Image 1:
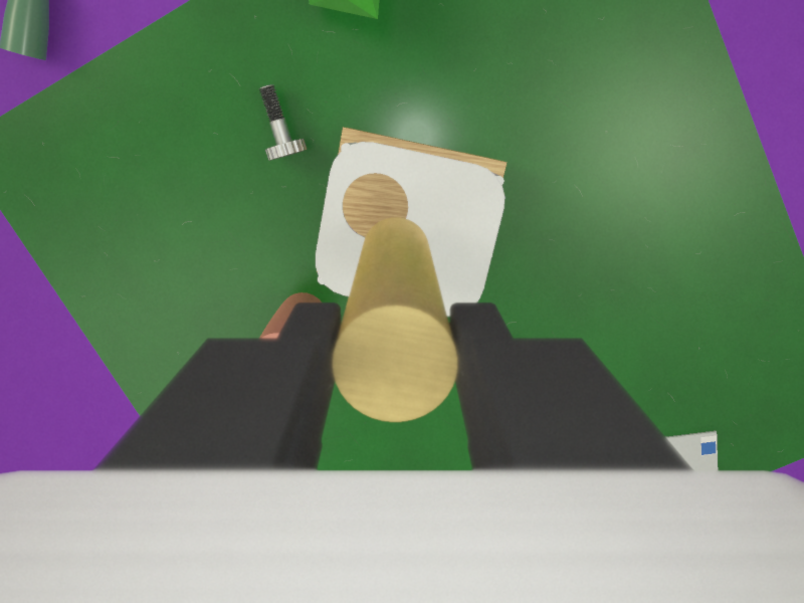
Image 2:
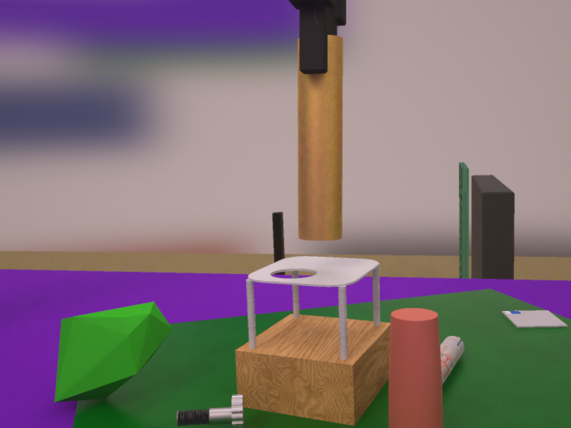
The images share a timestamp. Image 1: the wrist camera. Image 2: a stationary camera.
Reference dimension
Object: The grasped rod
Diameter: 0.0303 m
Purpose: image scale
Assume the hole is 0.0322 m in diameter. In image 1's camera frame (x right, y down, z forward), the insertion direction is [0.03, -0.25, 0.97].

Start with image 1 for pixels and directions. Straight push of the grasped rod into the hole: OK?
Not yet. Move the grasped rod 10.8 mm to the left and 17.2 mm toward the top of the picture. Then push it straight in.
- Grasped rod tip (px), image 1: [396, 250]
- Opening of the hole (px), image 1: [375, 206]
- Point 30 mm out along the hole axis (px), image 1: [370, 214]
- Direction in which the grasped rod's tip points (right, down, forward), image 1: [0.00, -0.28, 0.96]
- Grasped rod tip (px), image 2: [320, 237]
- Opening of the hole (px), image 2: [293, 273]
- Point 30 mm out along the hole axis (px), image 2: [292, 230]
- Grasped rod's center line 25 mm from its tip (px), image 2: [320, 201]
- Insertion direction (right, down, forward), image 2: [0.04, 0.99, 0.12]
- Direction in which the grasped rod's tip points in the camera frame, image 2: [0.01, 1.00, 0.10]
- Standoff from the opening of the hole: 22.9 mm
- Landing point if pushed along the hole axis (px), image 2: [321, 270]
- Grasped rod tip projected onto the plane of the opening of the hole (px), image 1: [397, 241]
